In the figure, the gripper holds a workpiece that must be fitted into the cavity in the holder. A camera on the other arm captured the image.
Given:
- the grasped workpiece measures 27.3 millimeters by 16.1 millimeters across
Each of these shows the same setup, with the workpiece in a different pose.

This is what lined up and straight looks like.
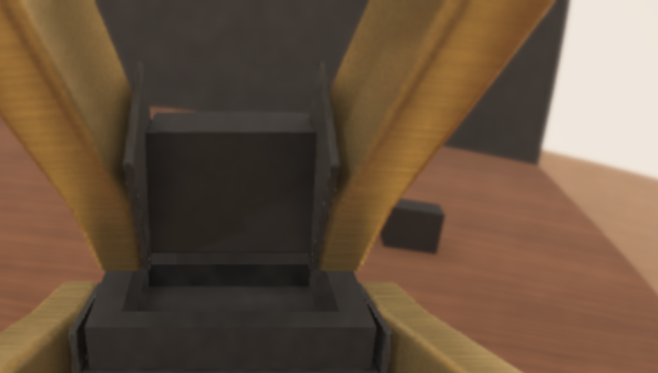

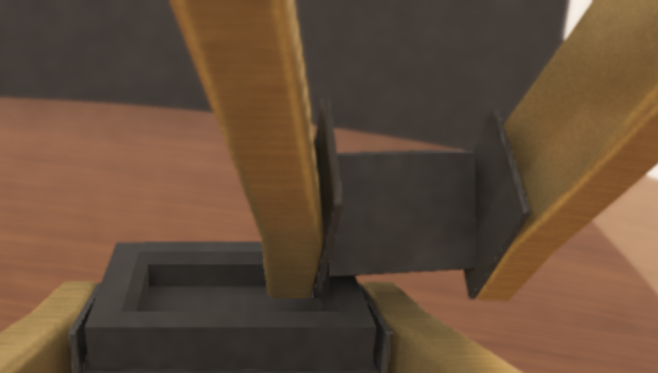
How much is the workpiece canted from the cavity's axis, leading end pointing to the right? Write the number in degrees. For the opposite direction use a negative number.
6
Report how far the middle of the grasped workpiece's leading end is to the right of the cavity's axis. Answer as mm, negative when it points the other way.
31
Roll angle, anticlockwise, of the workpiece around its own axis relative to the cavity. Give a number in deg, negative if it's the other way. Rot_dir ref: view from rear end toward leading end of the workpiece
0
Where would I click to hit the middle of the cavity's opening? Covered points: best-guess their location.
x=229, y=278
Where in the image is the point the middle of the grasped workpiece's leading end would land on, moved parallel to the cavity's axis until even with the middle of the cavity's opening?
x=392, y=279
